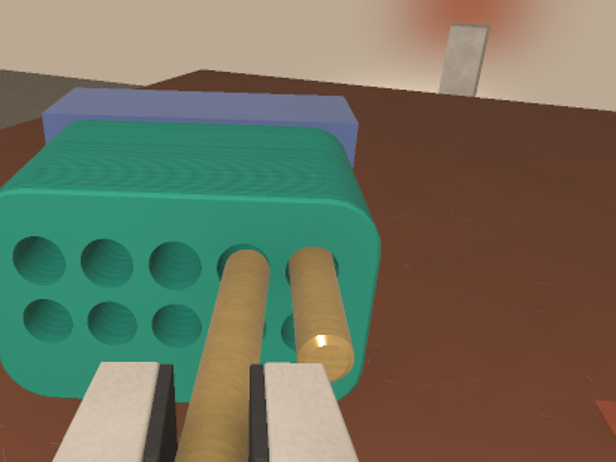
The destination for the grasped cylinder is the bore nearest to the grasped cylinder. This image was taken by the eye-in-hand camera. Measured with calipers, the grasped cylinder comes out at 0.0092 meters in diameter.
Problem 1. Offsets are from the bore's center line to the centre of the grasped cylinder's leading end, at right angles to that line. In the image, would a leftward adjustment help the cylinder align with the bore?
Yes
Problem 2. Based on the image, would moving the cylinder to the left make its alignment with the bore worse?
No
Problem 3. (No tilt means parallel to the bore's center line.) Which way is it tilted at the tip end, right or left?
right
